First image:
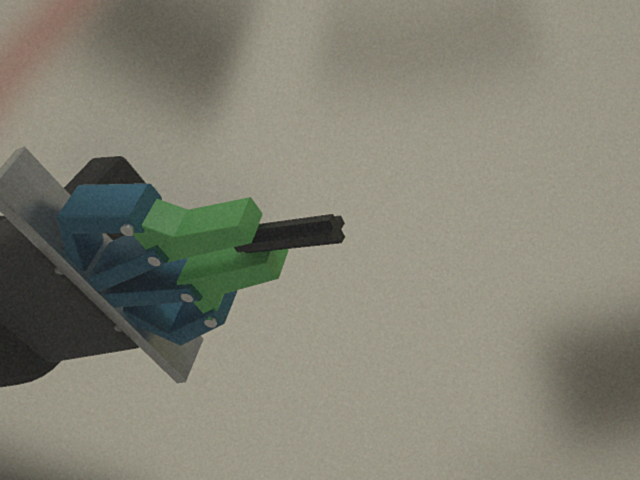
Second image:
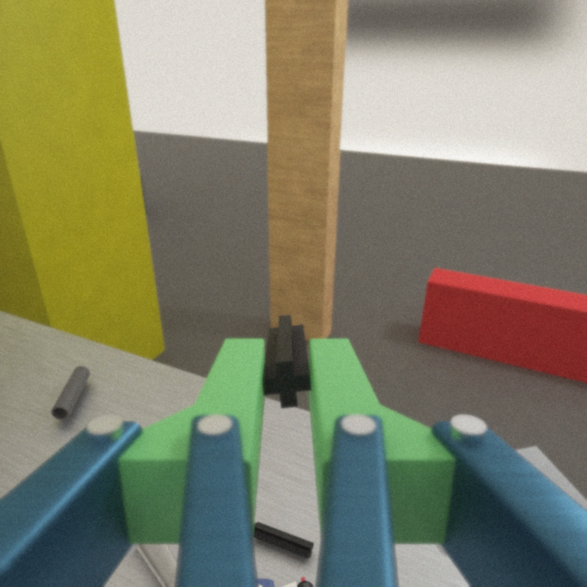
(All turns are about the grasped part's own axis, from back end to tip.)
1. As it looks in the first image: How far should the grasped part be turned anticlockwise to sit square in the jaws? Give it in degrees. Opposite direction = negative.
6
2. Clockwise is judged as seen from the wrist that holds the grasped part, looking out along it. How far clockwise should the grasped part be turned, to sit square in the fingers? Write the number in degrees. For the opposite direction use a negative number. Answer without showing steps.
6
